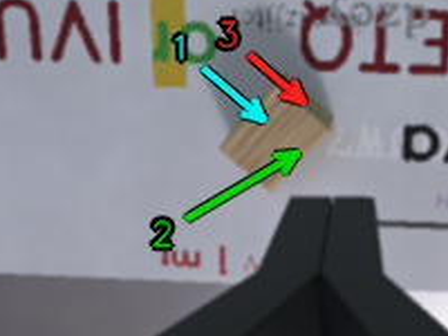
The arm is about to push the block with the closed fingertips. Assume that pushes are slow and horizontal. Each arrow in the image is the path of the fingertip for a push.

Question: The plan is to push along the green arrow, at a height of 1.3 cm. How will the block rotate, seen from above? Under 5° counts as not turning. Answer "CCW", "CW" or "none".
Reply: CCW
